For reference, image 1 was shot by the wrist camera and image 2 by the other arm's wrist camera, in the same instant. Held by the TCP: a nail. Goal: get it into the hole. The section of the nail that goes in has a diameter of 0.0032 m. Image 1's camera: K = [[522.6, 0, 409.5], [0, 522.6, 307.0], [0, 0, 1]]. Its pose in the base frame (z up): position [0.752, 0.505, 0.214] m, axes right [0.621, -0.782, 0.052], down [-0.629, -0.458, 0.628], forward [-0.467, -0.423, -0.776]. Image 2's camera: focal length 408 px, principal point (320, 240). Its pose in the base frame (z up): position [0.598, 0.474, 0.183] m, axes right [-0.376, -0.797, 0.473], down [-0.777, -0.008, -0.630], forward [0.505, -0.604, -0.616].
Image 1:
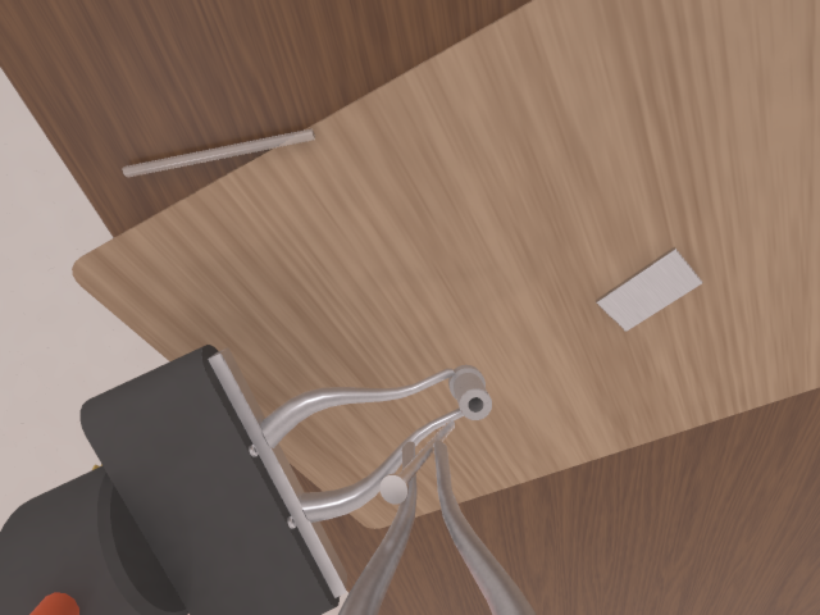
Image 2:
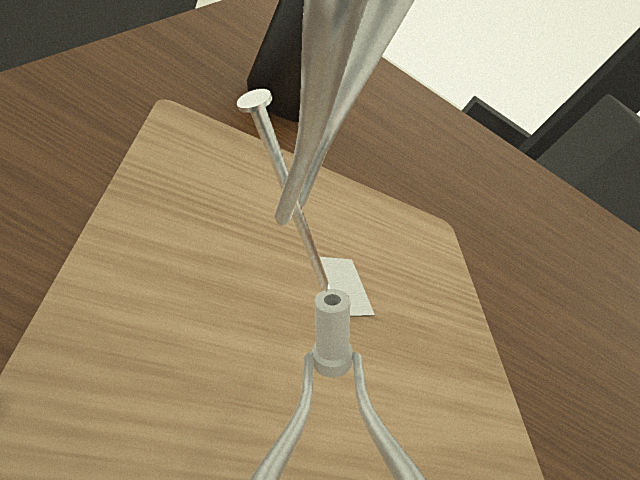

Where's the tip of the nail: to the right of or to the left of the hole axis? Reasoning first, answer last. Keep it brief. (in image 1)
Tip at (453, 421), hole at (475, 404)
Gap along the axis ≈ 11.9 mm
Pushed straight in, it lands at (450, 410)
Its miss has a component of 26.0 px to the left
Scale that way ≈ 2.64 px/mm
Offset = 26.0 / 2.64 = 9.8 mm
So: left
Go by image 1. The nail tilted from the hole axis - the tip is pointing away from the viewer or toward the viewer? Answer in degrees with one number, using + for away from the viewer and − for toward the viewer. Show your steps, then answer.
Tip at (453, 421)
50 mm back along its center line: (413, 467)
If it were straight, that would be at (471, 488)
The difference has a component of 34.6 px toward the viewer
At about 3.6 px/mm, that's 34.6 / 3.6 = 9.6 mm
Its back end leans asin(9.6 / 50) = 11° that way, so its tip points away from the viewer
So: 11
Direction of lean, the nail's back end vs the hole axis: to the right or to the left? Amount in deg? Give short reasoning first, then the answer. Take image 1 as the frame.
Tip at (453, 421)
50 mm back along its center line: (413, 467)
If it were straight, that would be at (471, 488)
The difference has a component of 48.7 px to the left
At about 3.79 px/mm, that's 48.7 / 3.79 = 12.8 mm
Its back end leans asin(12.8 / 50) = 15° that way, so its tip points to the right
So: left, 15 degrees
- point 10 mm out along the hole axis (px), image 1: (479, 413)
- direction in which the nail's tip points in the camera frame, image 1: [0.29, -0.03, 0.96]
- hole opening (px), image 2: (332, 299)
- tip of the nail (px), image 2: (326, 291)
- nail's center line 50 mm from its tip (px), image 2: (278, 163)
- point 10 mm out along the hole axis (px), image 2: (332, 276)
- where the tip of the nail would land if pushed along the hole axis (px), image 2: (327, 319)
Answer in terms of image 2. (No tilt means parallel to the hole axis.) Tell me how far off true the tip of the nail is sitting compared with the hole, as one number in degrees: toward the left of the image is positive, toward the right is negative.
-12°
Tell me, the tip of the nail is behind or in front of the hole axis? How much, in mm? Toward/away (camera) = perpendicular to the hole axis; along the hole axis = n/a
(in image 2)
in front, 9.7 mm
